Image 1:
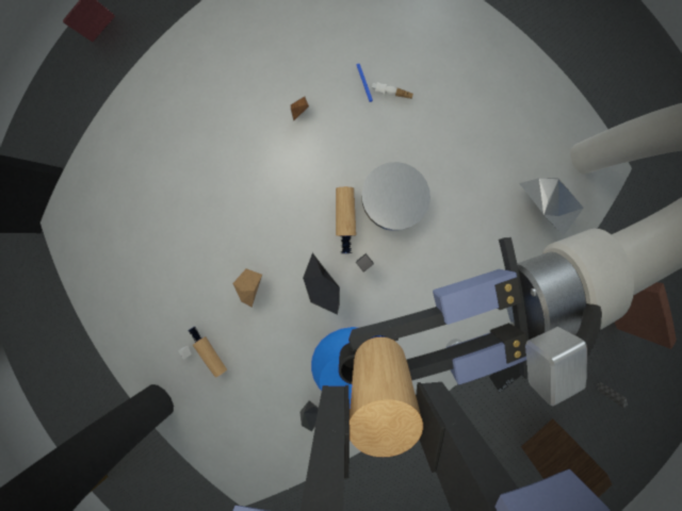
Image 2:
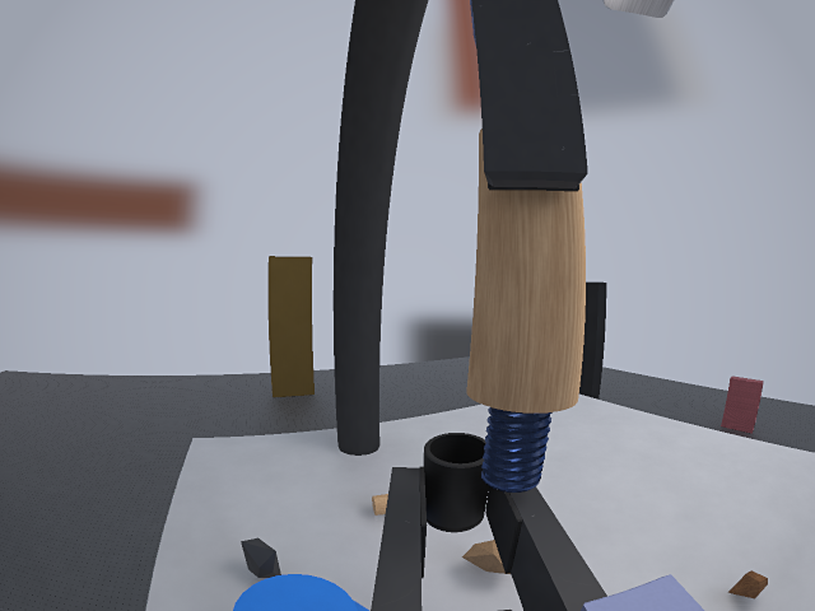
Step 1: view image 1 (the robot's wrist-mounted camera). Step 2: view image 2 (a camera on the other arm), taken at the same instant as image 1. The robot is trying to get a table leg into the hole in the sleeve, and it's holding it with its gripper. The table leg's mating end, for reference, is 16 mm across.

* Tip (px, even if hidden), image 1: [378, 346]
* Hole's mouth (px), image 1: [355, 370]
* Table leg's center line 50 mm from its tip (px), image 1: [381, 383]
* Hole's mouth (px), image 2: [458, 448]
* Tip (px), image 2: [510, 477]
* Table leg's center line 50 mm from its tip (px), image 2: [530, 279]
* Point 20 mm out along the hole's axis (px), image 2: [462, 386]
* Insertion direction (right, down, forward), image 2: [-0.01, 0.99, 0.12]
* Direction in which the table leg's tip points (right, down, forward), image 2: [-0.04, 1.00, 0.04]
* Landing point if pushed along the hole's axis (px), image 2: [510, 480]
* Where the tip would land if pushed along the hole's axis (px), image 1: [378, 346]
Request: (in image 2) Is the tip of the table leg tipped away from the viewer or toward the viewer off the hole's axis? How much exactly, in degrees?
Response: Toward, 5°
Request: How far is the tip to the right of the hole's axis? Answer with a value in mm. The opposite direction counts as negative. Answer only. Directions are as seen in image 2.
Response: 15.3
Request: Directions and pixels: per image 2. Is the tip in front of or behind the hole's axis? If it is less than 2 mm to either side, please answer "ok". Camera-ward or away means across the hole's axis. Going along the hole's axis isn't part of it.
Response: In front
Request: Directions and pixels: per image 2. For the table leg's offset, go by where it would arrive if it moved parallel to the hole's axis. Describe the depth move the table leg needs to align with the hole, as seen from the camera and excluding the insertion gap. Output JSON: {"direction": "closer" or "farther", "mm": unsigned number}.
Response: {"direction": "farther", "mm": 14.8}
